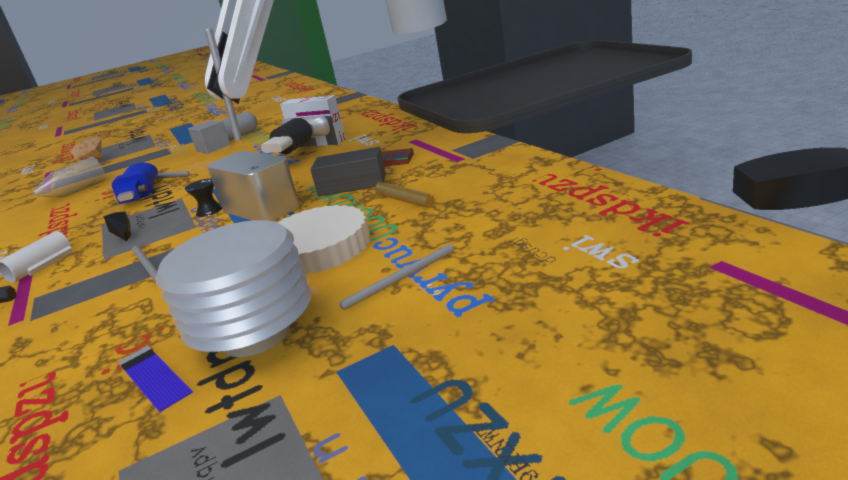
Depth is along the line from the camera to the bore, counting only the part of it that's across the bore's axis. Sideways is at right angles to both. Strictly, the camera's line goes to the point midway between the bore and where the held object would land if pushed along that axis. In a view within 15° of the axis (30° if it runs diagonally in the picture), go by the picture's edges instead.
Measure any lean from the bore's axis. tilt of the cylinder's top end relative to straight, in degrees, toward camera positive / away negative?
-3.3°

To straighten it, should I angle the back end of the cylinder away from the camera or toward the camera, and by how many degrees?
Toward the camera, 3.3 degrees

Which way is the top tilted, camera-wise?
Away from the camera.

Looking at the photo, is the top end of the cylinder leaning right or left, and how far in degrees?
Right, 3.0°

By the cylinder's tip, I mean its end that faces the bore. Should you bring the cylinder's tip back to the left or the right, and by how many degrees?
The right, 3.0°

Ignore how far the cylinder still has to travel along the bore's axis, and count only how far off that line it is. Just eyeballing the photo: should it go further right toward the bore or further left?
It should go further right.

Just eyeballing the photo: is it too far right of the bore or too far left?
It's too far left.

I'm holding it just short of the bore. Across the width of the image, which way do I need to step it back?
To the right.
